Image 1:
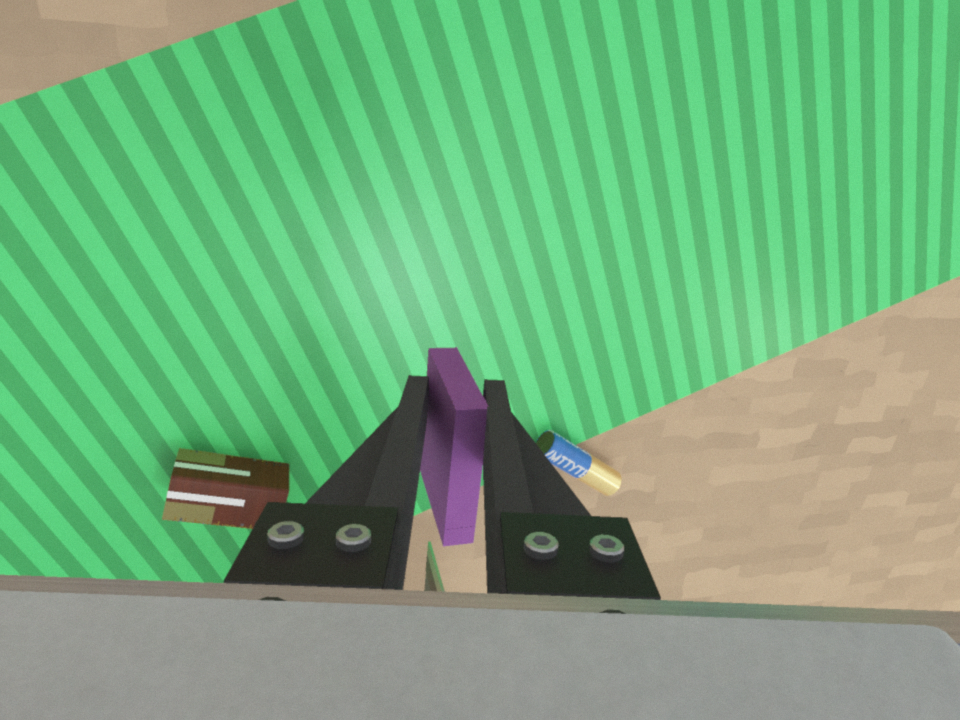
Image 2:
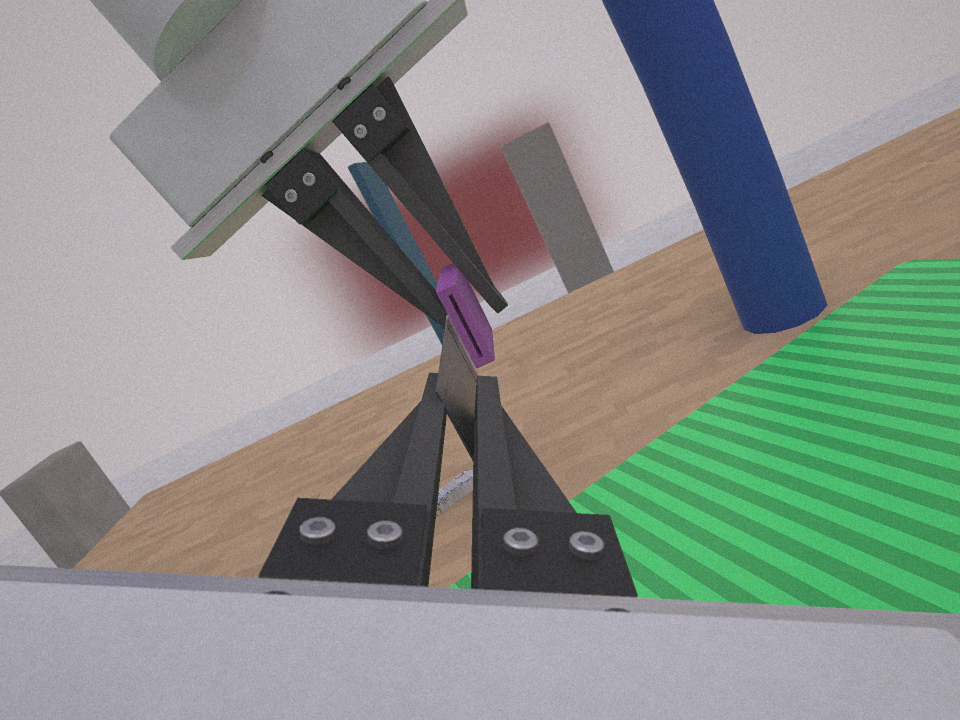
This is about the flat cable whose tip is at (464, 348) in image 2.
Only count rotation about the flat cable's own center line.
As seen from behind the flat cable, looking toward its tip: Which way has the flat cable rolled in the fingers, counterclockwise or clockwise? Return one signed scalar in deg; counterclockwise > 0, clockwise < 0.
29
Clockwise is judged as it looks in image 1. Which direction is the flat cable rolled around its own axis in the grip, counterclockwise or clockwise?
Clockwise
